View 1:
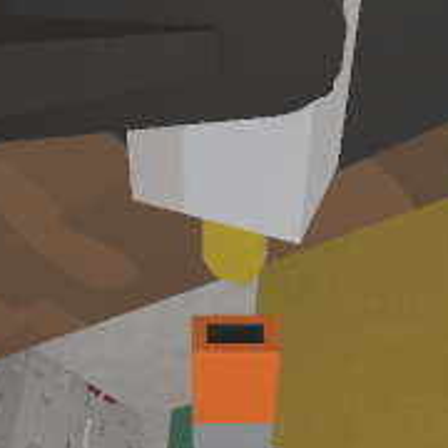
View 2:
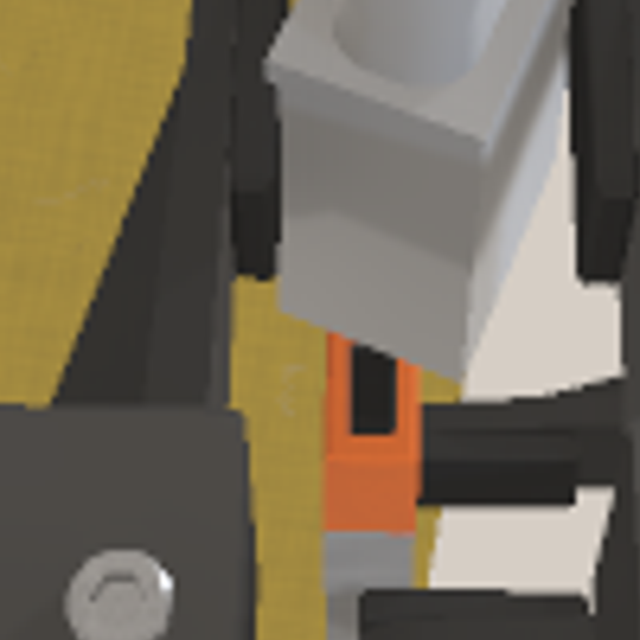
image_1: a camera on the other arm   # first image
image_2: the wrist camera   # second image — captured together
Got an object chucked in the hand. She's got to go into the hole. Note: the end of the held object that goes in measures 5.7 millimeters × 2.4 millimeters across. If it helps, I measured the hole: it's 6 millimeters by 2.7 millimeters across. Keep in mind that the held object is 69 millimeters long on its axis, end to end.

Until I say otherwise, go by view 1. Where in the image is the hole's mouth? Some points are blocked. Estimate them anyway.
(235, 333)

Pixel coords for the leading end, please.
(234, 277)

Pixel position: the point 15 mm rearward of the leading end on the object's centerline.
(238, 151)

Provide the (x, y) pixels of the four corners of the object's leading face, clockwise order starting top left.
(221, 268), (251, 277), (247, 286), (216, 277)

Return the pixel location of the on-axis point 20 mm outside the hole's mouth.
(240, 189)

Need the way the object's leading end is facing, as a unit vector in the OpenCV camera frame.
[-0.01, 0.64, 0.77]

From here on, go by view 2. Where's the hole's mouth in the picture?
(372, 389)

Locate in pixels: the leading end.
(415, 321)

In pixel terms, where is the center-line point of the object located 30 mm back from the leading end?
(429, 67)

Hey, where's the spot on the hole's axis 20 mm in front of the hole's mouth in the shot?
(376, 249)

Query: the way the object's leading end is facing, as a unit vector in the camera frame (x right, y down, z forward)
[-0.01, 0.64, 0.77]

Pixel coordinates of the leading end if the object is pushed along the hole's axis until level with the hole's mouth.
(411, 396)

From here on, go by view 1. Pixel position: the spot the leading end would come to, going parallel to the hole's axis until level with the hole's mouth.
(231, 350)

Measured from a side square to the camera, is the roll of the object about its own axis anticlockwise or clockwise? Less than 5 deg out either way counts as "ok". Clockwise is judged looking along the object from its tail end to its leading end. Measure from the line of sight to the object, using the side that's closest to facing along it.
clockwise

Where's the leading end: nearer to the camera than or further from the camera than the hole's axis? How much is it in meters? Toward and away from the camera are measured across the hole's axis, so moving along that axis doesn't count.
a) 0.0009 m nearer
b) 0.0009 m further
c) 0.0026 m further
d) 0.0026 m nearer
d

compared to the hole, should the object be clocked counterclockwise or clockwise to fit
counterclockwise

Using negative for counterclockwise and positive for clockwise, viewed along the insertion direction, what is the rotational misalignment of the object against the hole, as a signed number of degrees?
+22.0°

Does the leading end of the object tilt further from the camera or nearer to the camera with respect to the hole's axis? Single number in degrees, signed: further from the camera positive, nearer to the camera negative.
-0.1

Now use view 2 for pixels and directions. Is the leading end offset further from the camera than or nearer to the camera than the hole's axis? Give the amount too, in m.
nearer, 0.0003 m
